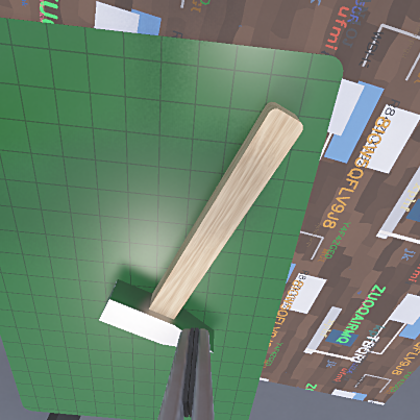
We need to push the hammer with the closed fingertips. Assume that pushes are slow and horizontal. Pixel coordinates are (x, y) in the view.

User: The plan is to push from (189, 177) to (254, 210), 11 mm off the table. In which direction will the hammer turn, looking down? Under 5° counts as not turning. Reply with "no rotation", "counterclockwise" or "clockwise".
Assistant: clockwise
